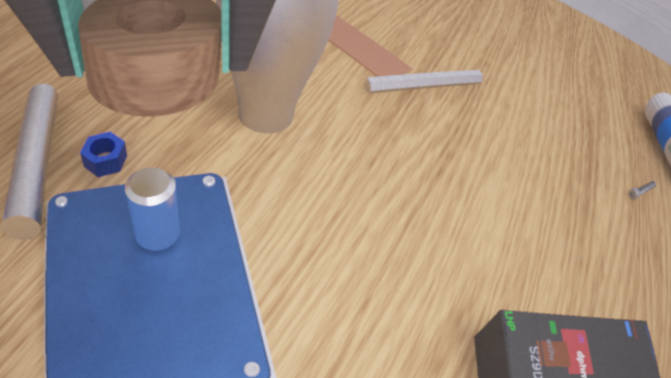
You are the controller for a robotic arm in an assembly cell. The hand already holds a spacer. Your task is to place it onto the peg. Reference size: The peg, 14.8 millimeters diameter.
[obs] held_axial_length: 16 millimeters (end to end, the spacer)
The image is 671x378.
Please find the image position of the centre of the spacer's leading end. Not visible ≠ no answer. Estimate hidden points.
(152, 74)
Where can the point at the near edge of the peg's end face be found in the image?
(151, 197)
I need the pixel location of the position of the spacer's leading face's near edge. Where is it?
(158, 117)
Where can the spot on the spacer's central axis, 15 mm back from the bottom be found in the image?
(150, 21)
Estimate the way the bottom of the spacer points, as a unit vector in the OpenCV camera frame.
[-0.07, 0.58, 0.81]
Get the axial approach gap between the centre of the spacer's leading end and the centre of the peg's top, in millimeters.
36 mm
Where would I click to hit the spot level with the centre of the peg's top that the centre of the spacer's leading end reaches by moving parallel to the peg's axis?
(162, 175)
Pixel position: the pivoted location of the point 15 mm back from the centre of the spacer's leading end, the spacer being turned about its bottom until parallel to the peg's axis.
(147, 20)
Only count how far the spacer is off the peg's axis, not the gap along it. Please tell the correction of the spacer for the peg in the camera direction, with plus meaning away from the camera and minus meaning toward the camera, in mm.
-2 mm
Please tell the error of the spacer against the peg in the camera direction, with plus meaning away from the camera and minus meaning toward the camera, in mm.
+2 mm
